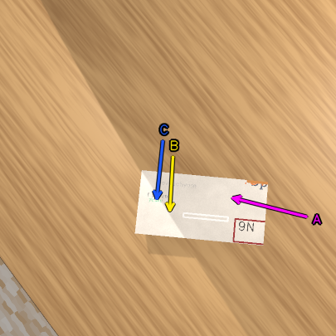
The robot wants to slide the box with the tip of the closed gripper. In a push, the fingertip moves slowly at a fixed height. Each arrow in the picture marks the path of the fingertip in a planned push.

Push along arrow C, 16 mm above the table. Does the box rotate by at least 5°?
Yes.
